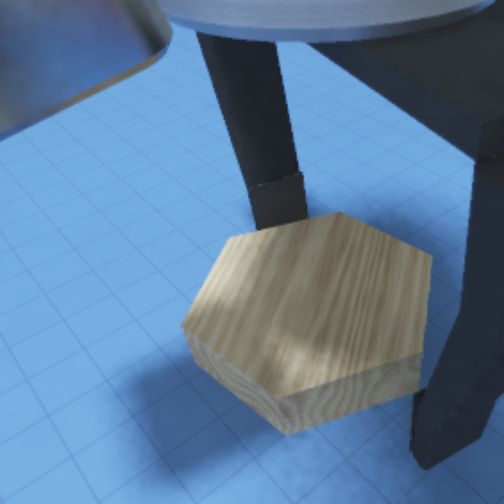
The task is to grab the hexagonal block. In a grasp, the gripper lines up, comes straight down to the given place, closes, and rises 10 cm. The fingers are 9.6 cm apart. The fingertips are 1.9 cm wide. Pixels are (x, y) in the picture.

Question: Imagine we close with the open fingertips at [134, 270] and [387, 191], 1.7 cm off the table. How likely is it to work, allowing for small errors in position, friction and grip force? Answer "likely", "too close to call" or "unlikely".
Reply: too close to call
